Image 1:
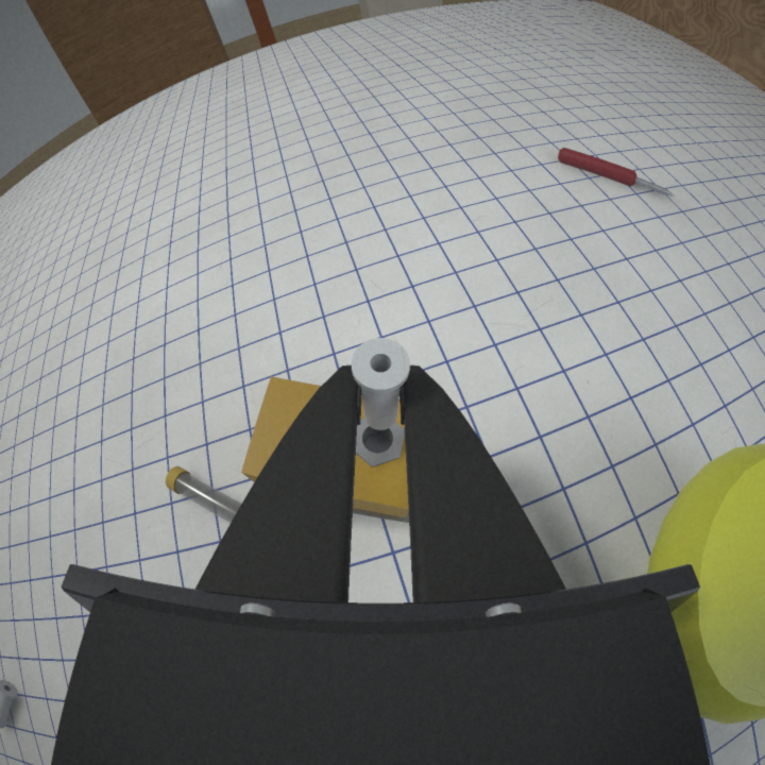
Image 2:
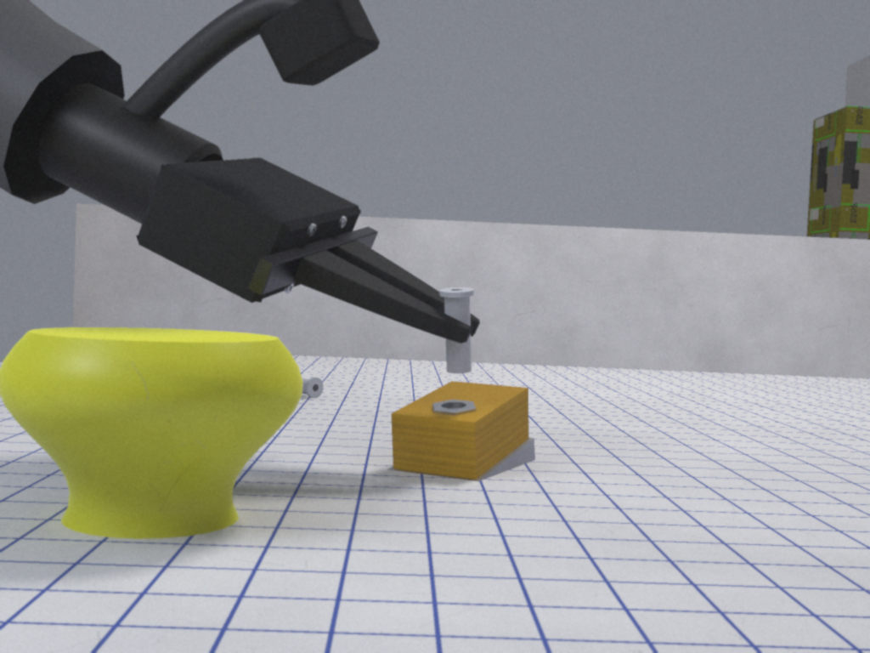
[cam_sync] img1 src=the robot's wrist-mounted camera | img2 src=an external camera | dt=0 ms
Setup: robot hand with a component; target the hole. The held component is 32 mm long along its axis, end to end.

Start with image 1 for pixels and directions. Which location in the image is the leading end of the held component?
[380, 414]
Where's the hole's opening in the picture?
[377, 438]
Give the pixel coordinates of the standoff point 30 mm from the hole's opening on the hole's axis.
[376, 402]
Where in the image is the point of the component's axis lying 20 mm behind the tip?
[380, 385]
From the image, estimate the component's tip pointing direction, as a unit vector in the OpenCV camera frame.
[0.00, 0.43, 0.90]
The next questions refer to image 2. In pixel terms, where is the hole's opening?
[453, 405]
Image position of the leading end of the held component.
[459, 370]
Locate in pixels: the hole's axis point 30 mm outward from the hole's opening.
[451, 331]
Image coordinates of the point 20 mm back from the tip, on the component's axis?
[457, 321]
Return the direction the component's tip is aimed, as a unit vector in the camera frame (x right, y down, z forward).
[0.03, 0.98, 0.19]
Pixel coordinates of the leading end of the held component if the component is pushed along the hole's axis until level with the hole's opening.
[459, 406]
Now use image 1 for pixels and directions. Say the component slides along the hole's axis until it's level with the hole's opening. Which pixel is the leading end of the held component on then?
[380, 430]
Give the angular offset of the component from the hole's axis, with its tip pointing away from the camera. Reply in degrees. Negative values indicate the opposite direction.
0
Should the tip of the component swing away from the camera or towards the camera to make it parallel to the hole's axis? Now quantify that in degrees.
0°
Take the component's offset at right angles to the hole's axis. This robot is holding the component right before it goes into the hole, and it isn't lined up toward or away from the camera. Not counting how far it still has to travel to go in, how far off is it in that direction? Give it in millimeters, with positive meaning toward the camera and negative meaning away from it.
-2.7 mm
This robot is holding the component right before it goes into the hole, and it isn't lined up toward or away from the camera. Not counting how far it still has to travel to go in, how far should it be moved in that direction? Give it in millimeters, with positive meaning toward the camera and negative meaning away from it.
+2.7 mm
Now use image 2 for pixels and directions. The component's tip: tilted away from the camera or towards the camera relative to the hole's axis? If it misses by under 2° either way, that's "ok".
ok
